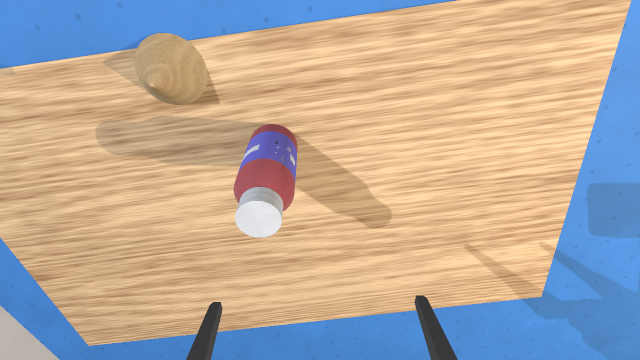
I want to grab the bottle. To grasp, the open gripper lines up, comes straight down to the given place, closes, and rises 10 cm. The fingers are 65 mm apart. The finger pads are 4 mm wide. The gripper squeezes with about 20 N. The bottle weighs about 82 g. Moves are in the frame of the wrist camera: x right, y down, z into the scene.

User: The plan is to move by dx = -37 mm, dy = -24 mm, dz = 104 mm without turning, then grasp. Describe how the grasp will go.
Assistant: It's held firmly, and lifts cleanly.

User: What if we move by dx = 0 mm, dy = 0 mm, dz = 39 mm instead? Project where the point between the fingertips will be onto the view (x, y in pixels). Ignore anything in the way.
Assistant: (319, 271)

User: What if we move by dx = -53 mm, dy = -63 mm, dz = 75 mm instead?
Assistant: (223, 140)

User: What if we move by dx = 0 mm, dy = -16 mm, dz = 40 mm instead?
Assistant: (319, 235)
